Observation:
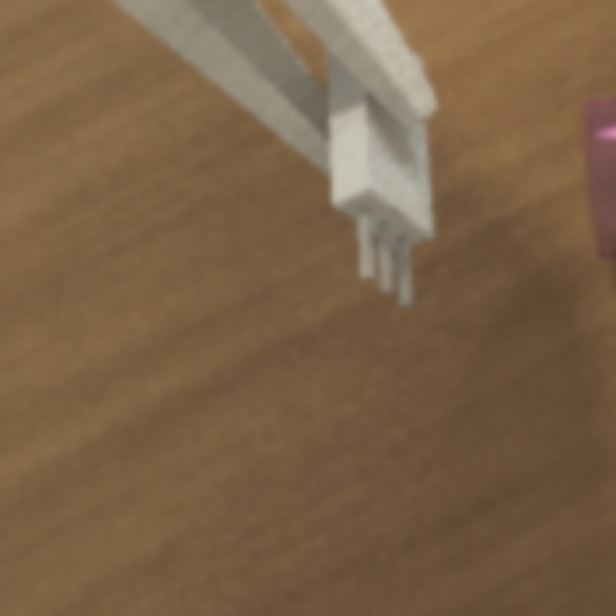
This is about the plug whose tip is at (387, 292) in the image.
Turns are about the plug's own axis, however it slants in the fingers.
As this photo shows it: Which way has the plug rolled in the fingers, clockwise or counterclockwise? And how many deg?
Clockwise, 14 degrees
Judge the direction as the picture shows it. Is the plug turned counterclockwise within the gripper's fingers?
No
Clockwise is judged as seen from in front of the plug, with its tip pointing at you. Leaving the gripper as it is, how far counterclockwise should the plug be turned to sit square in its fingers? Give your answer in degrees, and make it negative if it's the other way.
+14
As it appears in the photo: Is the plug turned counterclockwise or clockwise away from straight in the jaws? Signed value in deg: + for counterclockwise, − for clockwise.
-14
